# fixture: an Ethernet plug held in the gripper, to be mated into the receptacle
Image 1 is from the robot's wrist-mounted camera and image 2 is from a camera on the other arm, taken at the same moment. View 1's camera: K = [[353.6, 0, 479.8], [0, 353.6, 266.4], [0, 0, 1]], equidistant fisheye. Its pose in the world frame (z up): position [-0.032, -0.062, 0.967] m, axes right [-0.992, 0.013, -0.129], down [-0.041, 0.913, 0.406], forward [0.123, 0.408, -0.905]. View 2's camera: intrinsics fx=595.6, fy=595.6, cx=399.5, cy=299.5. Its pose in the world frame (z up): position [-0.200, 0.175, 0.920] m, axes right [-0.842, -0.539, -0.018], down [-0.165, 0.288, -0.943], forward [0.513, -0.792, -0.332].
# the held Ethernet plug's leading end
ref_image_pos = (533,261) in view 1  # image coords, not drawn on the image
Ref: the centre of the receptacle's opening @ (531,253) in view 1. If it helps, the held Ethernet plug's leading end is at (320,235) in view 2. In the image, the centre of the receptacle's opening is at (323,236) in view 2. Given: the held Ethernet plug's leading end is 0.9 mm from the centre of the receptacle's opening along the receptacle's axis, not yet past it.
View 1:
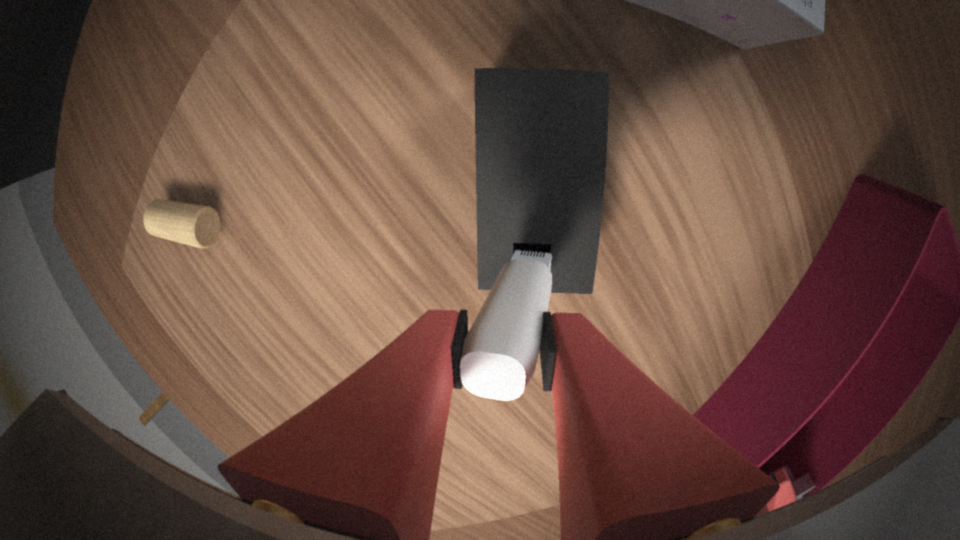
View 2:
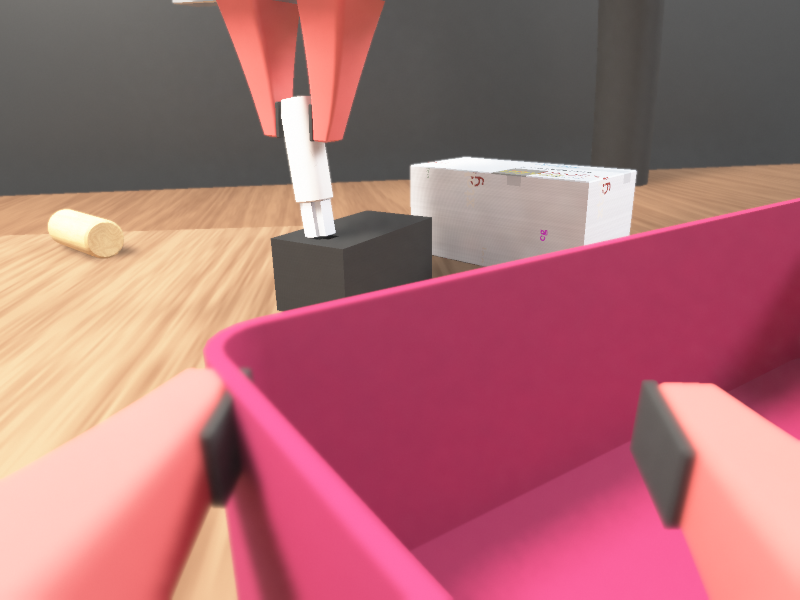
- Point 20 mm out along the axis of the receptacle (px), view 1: (532,281)
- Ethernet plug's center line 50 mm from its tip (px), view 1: (499,356)
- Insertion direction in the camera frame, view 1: [0.13, -0.41, 0.90]
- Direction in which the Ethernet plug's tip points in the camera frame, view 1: [0.26, -0.39, 0.88]
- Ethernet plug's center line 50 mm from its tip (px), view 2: (300,114)
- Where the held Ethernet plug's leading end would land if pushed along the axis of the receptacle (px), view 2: (320,237)
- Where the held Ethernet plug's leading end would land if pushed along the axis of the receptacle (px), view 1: (533,260)
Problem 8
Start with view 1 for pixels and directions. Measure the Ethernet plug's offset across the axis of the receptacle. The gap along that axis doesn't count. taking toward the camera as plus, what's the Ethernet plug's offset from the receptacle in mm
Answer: -2 mm
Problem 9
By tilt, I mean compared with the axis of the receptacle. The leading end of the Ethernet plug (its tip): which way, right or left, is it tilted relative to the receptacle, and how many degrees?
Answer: Right, 8°
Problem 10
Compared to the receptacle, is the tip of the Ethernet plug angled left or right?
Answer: Right.
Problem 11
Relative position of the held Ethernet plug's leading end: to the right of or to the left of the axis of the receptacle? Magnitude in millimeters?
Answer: 0 mm
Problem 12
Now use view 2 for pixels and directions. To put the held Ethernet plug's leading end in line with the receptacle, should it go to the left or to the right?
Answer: Right
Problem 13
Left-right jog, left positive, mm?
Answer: -1 mm
